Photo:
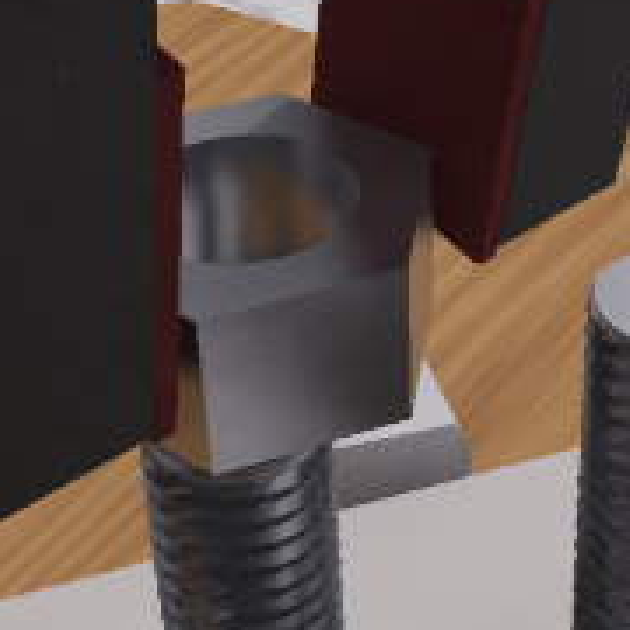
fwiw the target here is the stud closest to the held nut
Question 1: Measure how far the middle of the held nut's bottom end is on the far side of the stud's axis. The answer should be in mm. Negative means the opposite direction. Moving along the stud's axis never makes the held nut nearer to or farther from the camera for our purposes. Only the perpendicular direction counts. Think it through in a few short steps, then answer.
Bottom at [255, 344], stud at [233, 407]
Gap along the axis ≈ 7.2 mm
Pushed straight on, it lands at [262, 416]
Its miss has a component of 11.8 px closer to the camera
Scale that way ≈ 8.29 px/mm
Offset = 11.8 / 8.29 = 1.4 mm
Answer: -1.4
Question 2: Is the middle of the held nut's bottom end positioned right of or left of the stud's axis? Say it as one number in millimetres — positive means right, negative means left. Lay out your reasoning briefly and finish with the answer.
Bottom at [255, 344], stud at [233, 407]
Gap along the axis ≈ 7.2 mm
Pushed straight on, it lands at [262, 416]
Its miss has a component of 28.1 px right
Scale that way ≈ 12.7 px/mm
Offset = 28.1 / 12.7 = 2.2 mm
Answer: 2.2
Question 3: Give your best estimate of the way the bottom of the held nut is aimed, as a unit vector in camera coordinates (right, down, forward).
[0.06, 0.84, 0.54]
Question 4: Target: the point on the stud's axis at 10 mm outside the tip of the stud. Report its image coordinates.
[223, 306]
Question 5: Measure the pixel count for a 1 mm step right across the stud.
12.6
